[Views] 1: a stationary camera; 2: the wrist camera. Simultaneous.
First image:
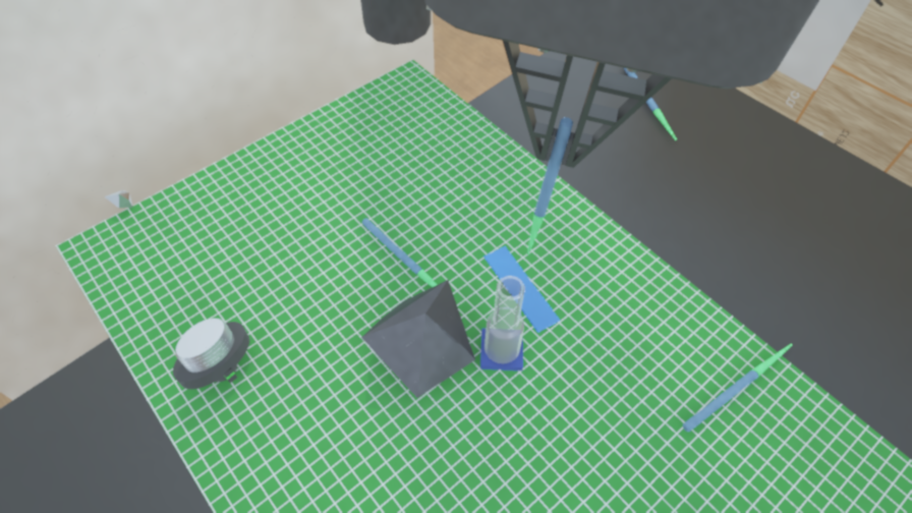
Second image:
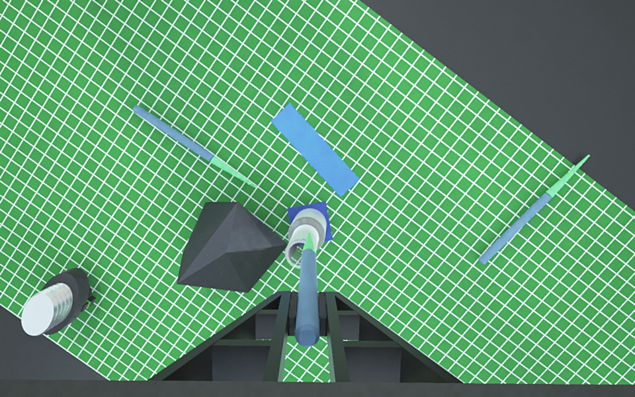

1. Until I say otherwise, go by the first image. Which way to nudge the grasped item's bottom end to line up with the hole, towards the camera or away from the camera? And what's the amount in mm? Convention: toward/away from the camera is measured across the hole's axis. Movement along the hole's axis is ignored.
Towards, 16 mm
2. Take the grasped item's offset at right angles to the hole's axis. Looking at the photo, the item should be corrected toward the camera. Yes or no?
Yes
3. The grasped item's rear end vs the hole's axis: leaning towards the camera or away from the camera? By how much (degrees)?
0°
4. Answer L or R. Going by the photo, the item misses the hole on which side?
R
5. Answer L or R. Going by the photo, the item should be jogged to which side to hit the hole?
L
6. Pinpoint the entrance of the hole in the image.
(510, 287)
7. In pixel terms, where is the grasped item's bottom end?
(528, 253)
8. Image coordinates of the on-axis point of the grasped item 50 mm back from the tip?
(543, 202)
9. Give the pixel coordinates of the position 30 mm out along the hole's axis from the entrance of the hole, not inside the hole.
(514, 260)
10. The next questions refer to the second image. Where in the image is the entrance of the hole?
(300, 254)
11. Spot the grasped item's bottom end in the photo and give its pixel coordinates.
(309, 233)
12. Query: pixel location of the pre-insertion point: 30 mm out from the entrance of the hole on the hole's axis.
(294, 271)
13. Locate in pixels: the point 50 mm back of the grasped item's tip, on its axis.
(308, 262)
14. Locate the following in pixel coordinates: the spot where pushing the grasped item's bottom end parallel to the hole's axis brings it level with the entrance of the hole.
(311, 226)
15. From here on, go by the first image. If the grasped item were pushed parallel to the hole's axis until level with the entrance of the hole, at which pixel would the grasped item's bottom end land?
(525, 268)
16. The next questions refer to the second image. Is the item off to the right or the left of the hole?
It's off to the right.
